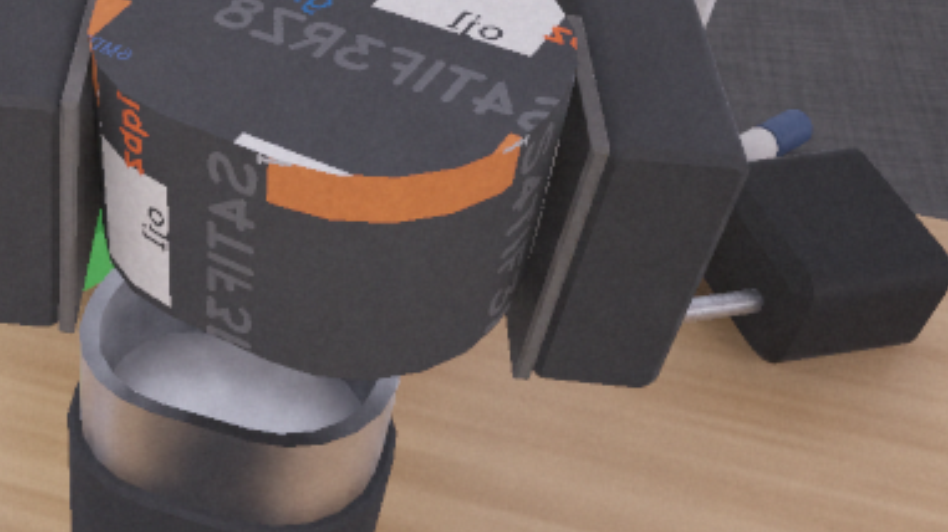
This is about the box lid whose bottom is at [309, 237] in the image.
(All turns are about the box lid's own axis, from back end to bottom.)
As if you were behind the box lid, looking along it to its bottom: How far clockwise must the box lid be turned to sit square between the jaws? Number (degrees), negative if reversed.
-28.7
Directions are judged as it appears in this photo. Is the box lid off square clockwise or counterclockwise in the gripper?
clockwise
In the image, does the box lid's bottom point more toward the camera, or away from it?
away
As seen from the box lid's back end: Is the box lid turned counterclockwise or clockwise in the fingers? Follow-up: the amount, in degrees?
28.7° clockwise
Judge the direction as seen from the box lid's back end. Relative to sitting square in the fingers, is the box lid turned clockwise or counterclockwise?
clockwise
